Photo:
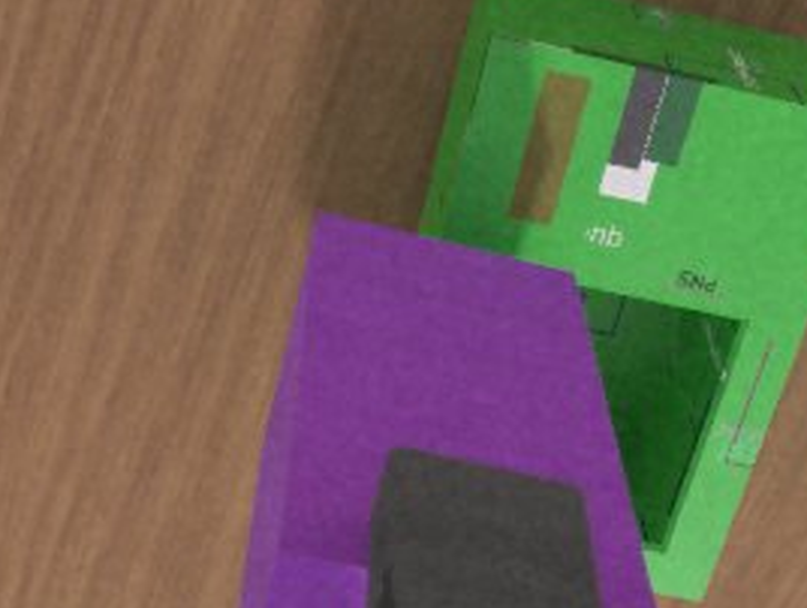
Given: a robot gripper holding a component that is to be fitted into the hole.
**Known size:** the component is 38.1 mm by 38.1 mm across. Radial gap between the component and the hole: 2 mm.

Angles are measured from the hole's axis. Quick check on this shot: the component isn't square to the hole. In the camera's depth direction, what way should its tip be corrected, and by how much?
Toward the camera, 2°
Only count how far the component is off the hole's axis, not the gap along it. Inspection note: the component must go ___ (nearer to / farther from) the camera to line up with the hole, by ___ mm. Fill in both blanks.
Farther from, 18 mm
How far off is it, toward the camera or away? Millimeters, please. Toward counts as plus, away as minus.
+18 mm
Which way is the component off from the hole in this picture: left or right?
left
